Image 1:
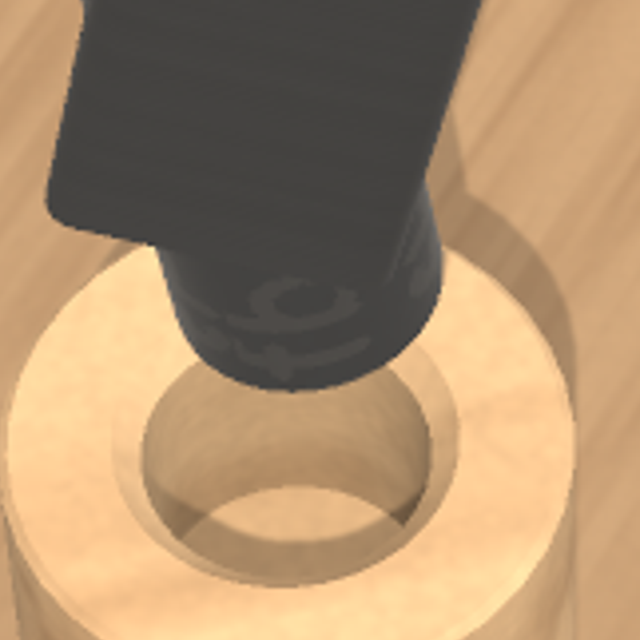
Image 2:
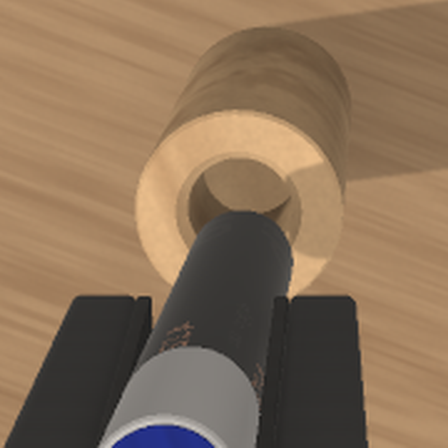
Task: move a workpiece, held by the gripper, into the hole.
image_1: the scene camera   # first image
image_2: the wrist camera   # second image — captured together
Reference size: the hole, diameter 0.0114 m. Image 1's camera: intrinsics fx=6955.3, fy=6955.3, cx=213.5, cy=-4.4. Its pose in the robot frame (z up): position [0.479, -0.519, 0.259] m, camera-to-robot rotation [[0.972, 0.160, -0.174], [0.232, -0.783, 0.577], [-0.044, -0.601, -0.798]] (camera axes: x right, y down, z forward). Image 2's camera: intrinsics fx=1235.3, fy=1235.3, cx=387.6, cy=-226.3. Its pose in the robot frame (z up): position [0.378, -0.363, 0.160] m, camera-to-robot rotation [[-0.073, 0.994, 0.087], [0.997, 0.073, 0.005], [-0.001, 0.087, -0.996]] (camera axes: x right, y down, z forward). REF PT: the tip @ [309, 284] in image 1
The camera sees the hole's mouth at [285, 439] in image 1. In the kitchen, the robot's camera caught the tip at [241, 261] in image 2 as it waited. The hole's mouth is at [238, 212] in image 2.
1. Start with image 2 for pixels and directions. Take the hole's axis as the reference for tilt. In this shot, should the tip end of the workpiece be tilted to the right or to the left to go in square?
It should be tilted to the left.
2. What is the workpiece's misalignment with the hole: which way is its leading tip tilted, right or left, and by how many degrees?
Right, 1.8 degrees
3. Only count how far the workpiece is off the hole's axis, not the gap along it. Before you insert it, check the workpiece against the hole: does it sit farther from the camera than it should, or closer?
Farther
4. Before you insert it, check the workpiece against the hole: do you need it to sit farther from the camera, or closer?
Closer
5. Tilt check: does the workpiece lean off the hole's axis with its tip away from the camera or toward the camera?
Away
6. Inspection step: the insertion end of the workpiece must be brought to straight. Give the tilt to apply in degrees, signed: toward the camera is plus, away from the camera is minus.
7.0°
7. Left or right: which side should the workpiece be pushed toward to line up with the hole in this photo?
left
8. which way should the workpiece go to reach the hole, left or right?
left
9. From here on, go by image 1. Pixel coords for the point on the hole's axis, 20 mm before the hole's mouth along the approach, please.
[265, 139]
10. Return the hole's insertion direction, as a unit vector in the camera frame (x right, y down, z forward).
[0.04, 0.60, 0.80]
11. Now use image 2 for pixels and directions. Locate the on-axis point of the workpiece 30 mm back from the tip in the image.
[195, 399]
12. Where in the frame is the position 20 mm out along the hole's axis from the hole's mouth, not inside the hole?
[212, 308]
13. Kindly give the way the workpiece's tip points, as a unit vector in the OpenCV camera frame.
[0.00, 0.04, 1.00]
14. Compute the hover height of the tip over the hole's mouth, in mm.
9 mm
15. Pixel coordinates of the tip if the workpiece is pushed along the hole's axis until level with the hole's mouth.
[251, 222]
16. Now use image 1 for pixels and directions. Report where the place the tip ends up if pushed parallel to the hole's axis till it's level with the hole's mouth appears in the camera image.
[317, 412]
